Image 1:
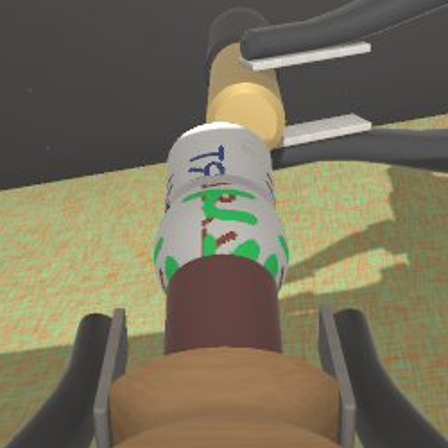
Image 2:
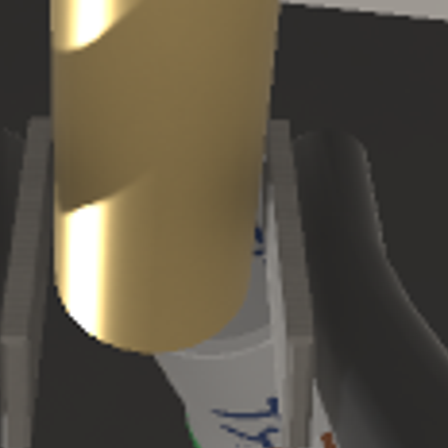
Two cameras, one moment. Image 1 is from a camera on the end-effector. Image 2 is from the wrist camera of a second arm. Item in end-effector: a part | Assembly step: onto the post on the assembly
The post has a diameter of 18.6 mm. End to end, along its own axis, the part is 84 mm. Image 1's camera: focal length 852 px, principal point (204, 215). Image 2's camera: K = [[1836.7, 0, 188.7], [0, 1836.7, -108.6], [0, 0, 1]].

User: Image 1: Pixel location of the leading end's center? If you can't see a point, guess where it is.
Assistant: (219, 163)
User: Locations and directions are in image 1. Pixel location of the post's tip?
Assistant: (245, 124)
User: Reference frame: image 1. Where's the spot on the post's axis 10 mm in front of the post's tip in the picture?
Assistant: (246, 136)
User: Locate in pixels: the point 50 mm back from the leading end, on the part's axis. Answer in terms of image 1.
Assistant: (222, 333)
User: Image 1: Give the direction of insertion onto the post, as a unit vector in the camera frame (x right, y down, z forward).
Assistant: [0.03, -0.36, 0.93]
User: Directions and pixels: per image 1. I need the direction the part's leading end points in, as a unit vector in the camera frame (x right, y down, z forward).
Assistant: [0.00, -0.68, 0.74]
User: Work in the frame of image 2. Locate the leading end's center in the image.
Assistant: (228, 251)
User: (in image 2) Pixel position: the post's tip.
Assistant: (152, 280)
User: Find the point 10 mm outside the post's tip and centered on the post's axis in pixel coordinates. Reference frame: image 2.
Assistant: (149, 339)
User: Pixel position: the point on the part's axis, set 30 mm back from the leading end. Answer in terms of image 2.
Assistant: (313, 402)
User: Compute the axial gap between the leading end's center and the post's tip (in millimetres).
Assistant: 4.4 mm
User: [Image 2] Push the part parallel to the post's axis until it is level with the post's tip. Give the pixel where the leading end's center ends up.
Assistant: (231, 225)
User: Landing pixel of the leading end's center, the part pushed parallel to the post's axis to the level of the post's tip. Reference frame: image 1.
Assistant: (219, 158)
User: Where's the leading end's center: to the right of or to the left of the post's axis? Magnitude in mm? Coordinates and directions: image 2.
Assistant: right, 7.3 mm
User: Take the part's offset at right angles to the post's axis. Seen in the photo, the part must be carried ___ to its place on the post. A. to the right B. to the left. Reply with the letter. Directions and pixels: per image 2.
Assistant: B
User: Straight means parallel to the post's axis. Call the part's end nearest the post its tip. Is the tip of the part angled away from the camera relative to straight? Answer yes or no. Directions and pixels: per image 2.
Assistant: no
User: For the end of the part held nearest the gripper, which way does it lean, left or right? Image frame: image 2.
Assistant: right
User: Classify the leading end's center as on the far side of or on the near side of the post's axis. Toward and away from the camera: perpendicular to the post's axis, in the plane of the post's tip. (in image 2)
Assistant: far side
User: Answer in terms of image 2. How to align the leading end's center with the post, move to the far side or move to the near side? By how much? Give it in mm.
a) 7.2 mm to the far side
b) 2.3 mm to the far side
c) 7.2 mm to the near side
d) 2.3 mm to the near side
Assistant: c
